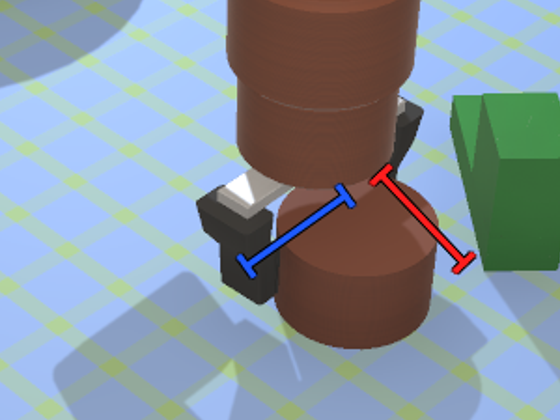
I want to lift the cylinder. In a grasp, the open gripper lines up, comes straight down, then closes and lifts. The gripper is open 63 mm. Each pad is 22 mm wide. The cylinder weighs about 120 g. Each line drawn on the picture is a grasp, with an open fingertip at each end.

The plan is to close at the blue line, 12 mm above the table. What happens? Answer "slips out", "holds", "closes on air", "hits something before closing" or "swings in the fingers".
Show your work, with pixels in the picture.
Open fingertips: (246, 266) and (345, 195)
Way in: clear.
The fingers overlap it by 27 mm from their tips.
They meet a corner or a slope.
That's too steep for friction to hold.
Answer: slips out
